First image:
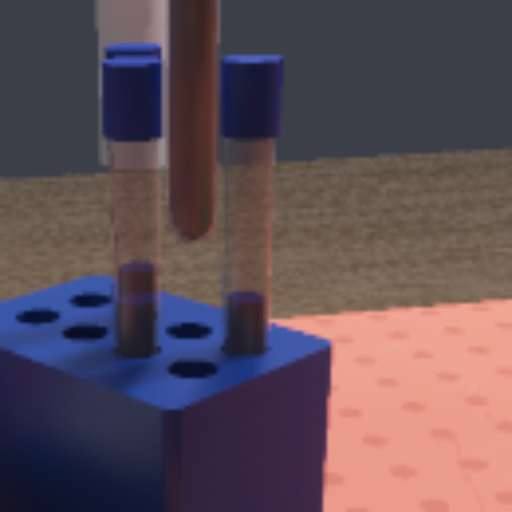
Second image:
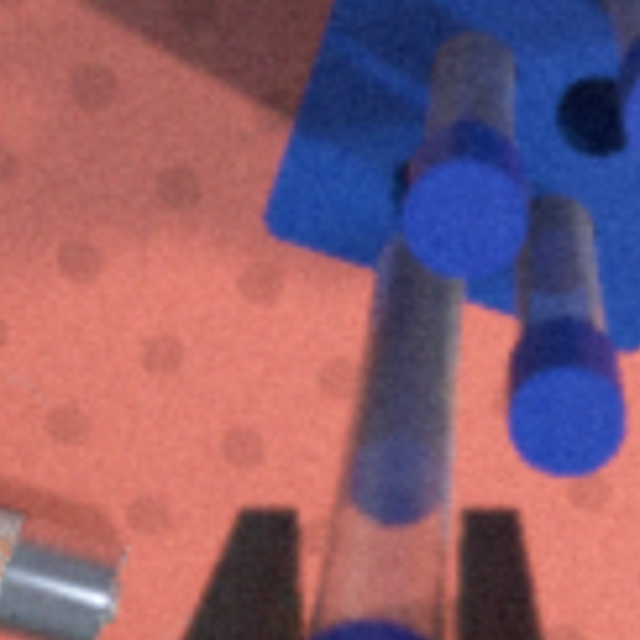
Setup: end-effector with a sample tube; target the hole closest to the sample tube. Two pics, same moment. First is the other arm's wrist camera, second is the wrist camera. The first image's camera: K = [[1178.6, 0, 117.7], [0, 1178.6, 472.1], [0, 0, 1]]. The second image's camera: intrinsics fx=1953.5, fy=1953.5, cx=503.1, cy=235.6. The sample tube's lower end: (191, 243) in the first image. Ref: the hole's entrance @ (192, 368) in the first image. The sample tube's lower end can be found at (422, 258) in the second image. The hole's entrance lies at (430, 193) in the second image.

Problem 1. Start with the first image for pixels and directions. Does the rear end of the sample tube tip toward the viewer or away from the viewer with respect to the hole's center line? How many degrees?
0 degrees
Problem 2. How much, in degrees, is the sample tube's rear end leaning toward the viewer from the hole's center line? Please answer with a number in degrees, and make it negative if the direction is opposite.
0
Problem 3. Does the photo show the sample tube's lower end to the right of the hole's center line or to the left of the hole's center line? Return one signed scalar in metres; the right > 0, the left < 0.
-0.0003
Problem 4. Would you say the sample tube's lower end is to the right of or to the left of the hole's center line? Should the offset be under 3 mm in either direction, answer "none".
none
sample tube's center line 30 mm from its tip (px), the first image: (192, 74)
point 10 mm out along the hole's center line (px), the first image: (193, 319)
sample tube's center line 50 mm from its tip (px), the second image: (399, 453)
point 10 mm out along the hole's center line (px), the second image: (427, 218)
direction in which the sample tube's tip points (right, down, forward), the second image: [0.00, -0.31, 0.95]
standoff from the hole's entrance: 0.0248 m
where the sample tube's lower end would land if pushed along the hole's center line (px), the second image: (430, 190)
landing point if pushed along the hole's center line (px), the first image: (191, 368)
